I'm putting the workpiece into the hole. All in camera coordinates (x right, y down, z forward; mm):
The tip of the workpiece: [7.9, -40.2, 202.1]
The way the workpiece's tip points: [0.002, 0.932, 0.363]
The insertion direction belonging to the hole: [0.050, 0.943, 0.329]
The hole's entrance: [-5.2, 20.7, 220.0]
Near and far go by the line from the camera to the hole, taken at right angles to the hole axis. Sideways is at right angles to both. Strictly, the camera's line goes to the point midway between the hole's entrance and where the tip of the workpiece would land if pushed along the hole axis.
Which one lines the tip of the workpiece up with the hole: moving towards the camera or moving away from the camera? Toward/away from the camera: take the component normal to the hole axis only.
towards

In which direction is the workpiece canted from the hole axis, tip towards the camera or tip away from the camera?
away

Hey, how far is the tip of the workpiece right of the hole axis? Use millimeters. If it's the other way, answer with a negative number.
16.3

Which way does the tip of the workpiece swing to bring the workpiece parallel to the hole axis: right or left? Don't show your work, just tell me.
right
